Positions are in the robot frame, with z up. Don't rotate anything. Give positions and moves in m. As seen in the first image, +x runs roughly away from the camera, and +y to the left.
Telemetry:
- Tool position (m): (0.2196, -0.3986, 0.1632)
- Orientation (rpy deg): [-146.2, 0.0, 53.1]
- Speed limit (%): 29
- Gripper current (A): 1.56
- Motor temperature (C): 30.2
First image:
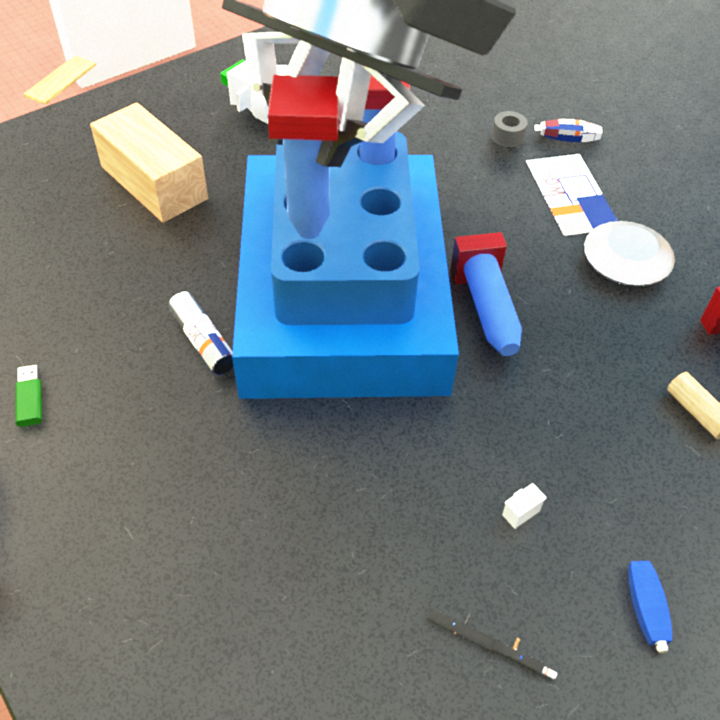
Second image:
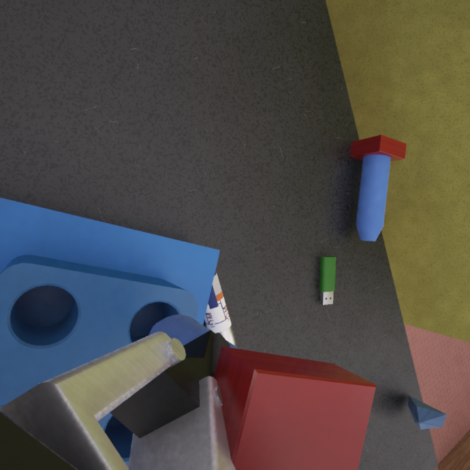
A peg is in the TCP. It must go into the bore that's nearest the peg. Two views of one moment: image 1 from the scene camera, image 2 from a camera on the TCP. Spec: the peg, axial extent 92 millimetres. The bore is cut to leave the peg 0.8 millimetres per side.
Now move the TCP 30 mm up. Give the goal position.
(0.2196, -0.3986, 0.1932)
